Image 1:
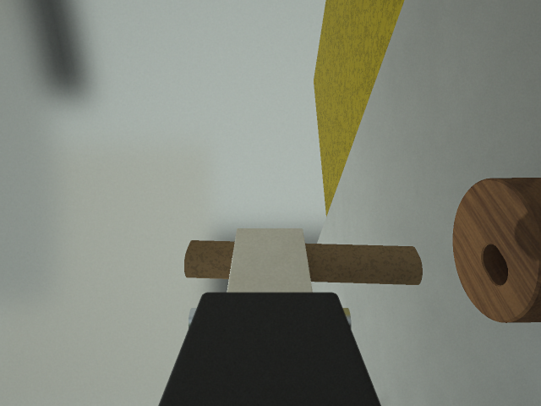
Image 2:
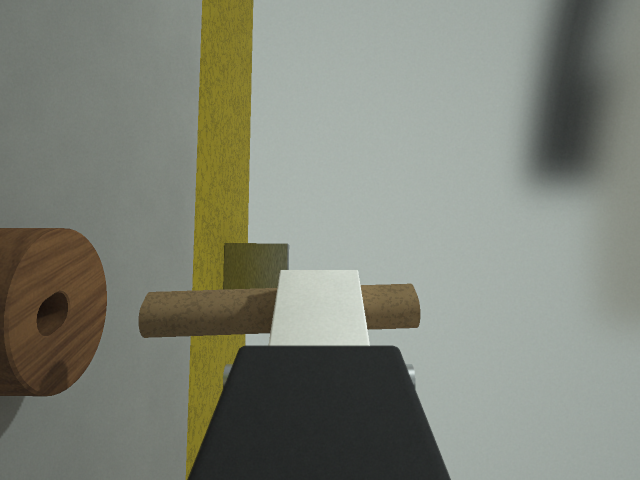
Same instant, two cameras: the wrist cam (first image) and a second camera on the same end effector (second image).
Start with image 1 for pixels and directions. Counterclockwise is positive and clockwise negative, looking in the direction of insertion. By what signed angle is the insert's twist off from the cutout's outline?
+12°

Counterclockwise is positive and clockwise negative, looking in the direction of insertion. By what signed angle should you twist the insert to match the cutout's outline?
-12°

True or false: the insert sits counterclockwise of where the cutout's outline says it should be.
True.

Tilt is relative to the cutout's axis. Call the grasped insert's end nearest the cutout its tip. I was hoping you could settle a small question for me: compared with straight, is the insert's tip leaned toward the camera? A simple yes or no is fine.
Yes

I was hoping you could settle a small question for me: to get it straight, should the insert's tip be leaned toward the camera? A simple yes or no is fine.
No

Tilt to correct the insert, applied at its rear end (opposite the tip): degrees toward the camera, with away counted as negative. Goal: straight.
3°

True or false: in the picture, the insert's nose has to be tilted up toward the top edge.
True

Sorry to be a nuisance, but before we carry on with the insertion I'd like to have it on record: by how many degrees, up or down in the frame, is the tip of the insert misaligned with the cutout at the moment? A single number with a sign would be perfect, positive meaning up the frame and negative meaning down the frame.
-3°

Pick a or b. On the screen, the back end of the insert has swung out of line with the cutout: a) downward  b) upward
b
